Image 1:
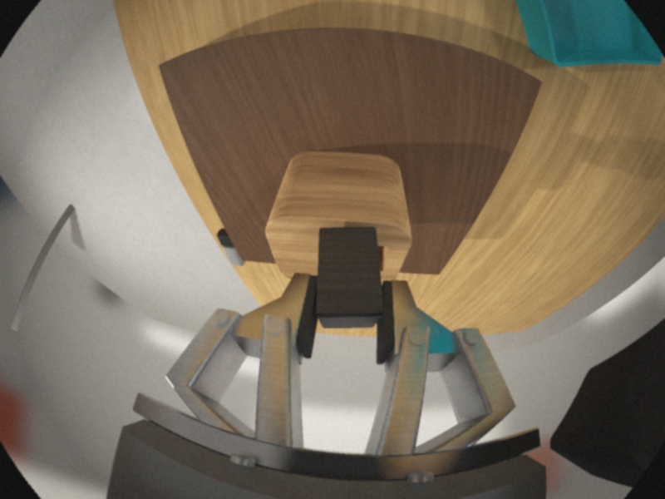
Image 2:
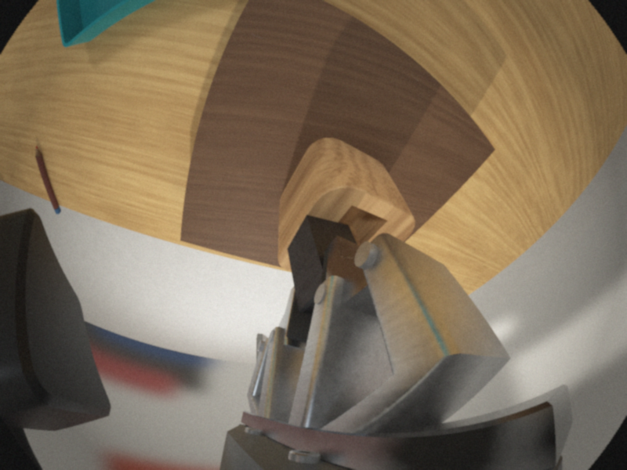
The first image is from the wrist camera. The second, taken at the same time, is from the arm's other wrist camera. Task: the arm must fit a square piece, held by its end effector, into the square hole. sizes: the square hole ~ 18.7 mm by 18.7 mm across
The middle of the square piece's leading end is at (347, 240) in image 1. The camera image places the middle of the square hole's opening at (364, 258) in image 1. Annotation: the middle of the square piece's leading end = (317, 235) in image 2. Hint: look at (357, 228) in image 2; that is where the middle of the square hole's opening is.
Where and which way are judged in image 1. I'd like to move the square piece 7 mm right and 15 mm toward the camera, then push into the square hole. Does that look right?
No. That move goes the wrong way. Swing the square piece's tail end 4.5° left and 5.8° toward the camera, pivoting on its tip. Shift the square piece 7 mm right and 15 mm away from the camera. Then guide it straight in.
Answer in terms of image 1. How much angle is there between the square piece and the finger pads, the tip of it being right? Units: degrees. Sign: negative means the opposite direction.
-5.6
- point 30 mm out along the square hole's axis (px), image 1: (362, 330)
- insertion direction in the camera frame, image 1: [0.09, -0.82, 0.57]
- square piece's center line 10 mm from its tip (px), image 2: (323, 255)
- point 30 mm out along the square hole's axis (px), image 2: (375, 294)
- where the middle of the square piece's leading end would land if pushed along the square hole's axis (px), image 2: (316, 230)
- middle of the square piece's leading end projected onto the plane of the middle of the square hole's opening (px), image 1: (347, 234)
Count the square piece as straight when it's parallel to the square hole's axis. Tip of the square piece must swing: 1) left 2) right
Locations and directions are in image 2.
2
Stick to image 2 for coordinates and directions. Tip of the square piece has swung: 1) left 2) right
1
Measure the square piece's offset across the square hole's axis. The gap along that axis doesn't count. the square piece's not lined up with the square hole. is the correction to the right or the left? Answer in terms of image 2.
to the right
